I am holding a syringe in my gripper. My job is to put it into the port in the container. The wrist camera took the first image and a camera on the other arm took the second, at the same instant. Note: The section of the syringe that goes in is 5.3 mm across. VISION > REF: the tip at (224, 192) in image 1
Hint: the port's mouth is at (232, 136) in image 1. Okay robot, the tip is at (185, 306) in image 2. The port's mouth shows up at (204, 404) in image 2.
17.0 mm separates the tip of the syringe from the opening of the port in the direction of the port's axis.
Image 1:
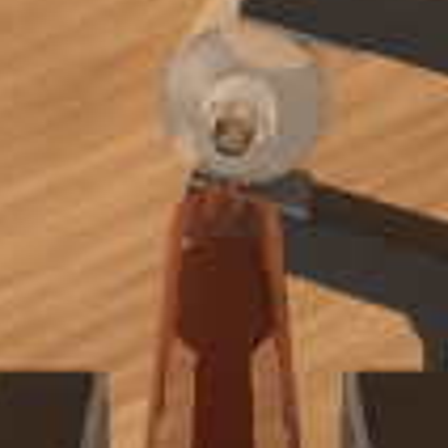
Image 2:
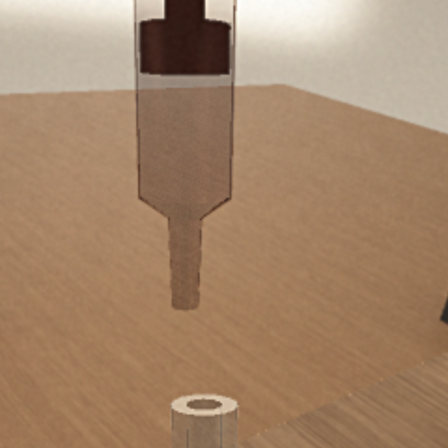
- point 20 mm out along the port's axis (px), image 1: (218, 175)
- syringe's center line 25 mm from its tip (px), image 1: (223, 258)
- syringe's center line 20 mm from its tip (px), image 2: (185, 176)
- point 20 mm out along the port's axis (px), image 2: (204, 287)
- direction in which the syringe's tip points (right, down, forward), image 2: [-0.01, 0.92, 0.38]
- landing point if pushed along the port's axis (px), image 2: (186, 407)
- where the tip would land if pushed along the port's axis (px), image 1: (235, 158)
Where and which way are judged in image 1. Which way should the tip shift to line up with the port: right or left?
left
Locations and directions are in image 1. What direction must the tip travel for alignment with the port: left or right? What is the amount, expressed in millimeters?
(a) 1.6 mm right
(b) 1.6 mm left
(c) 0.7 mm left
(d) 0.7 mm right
b
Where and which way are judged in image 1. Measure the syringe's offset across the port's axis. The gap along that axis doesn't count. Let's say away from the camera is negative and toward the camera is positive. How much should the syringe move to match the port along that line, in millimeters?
+3.0 mm
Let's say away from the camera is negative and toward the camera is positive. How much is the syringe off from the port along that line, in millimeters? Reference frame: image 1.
-3.0 mm
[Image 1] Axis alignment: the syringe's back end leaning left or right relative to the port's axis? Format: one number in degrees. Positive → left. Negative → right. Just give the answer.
-5.6
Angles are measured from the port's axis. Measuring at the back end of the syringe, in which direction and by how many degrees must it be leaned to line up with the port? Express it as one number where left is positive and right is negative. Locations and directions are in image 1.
+5.6°
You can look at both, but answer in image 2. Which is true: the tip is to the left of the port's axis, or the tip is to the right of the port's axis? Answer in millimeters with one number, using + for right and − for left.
-3.1
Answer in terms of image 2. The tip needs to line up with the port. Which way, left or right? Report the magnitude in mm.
right, 3.1 mm
